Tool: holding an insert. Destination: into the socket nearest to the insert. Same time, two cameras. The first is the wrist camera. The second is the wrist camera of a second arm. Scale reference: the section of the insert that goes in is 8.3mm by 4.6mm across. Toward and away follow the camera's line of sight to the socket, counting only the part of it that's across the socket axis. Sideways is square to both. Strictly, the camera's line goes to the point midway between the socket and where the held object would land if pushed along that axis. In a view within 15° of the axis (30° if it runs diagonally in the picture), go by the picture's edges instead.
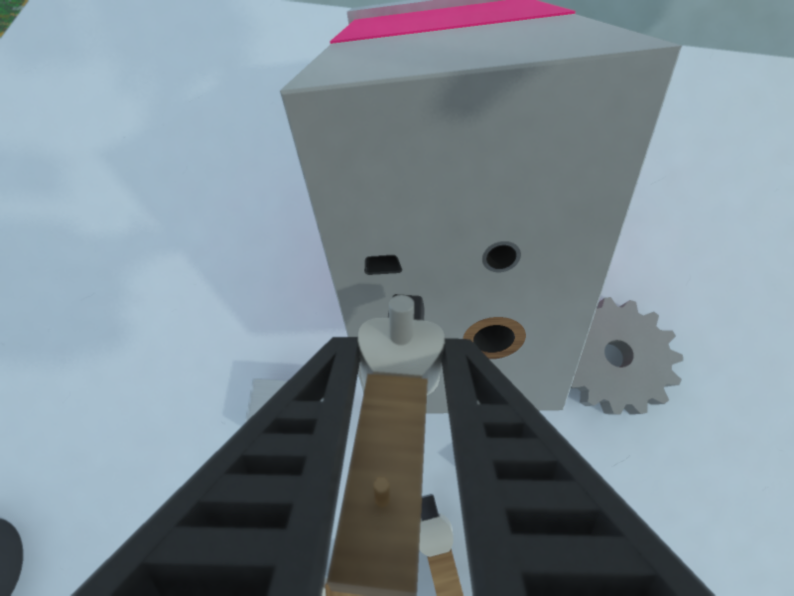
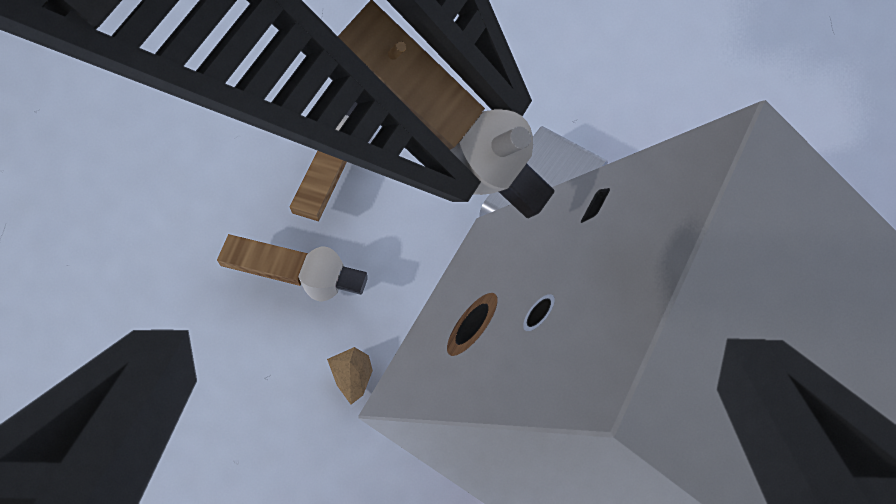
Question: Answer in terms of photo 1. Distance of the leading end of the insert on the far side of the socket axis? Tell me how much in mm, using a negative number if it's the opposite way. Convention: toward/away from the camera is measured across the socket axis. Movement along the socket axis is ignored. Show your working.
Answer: Photo 1: tip at [407, 302], socket at [382, 264]
Photo 2: tip at [542, 203], socket at [596, 204]
Let g be the gap along the axis, d the offset away from photo 1's camera, and s the offset to the right in photo 1
s ≈ 6.5 mm
In photo 1 it looks 7.8 mm out along the axis: 0.59 g + 0.8 d - 0.05 s = 7.8
In photo 2 it looks 8.6 mm out along the axis: 0.93 g + 0.34 d - 0.16 s = 8.6
Solving: g = 9.1 mm, d = 3.4 mm
Answer: 3.4
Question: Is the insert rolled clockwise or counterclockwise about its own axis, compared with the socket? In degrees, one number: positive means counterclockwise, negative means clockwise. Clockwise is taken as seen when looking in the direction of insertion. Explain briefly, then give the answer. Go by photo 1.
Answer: Across its tip, its midline runs from [389, 300] to [425, 303]
Matched to the socket, that would run from [389, 302] to [425, 301]
So it's rolled about 6° clockwise
Answer: -6
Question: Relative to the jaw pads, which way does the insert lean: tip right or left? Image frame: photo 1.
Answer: right
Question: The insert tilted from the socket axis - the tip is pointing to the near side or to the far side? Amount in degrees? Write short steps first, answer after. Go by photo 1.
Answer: If it were straight, the insert would be seen about 42° from end-on
It's seen about 43° from end-on
Its rear end leans 43 - 42 = 1° to the far side, so its tip points to the near side
Answer: near side, 1°
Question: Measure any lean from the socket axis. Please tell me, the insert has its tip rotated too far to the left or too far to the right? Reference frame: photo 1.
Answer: Too far to the right.
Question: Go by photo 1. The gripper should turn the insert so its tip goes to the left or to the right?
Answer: So the tip goes to the left.
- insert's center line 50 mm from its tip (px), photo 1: [376, 554]
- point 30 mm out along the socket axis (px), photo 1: [371, 361]
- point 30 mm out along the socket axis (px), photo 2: [492, 114]
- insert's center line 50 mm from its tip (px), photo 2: [366, 37]
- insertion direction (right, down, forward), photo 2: [0.76, 0.59, 0.28]
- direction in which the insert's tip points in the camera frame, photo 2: [0.73, 0.64, 0.25]
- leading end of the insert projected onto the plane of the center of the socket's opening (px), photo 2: [572, 229]
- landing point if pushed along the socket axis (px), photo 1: [407, 277]
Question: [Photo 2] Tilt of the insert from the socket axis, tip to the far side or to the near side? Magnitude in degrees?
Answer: near side, 2°
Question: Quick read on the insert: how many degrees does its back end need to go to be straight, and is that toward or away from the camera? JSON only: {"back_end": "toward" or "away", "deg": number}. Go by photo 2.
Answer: {"back_end": "toward", "deg": 2}
